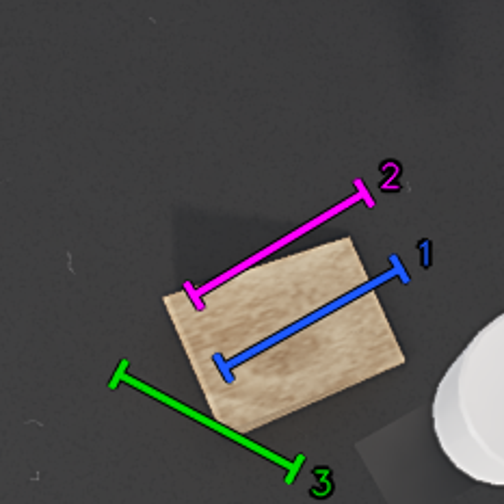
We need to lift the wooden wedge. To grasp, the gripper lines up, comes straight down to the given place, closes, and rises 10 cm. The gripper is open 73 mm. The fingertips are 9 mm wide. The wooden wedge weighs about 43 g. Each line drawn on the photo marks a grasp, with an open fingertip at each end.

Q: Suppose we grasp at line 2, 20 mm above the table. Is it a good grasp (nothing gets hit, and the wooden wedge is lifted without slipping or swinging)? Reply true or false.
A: false
